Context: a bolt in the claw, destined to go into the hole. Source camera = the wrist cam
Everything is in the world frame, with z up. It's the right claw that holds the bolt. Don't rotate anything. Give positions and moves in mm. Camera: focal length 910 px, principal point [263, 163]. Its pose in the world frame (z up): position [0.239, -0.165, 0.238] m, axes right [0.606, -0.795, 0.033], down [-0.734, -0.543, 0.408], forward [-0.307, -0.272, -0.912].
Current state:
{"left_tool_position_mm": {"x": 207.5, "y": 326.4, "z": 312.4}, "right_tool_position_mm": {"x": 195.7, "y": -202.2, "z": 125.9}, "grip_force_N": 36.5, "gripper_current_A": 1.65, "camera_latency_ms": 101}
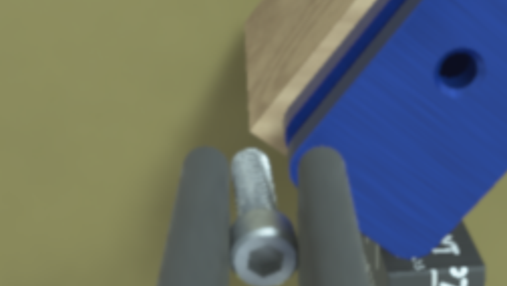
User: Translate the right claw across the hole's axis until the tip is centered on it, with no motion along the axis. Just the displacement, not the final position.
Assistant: {"x": 30.3, "y": -19.8, "z": 0.0}

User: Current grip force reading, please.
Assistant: 36.5 N
